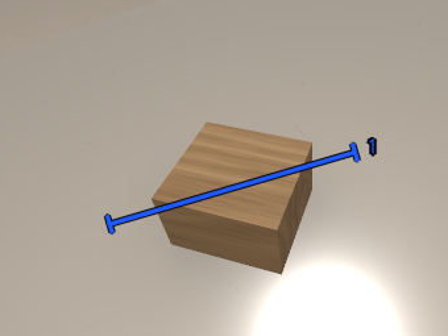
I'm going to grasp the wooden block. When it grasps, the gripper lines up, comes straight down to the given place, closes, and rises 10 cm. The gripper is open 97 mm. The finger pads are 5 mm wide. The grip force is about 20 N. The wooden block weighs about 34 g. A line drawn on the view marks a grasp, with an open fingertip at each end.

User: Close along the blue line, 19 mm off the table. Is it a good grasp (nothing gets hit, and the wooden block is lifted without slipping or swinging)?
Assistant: Yes.
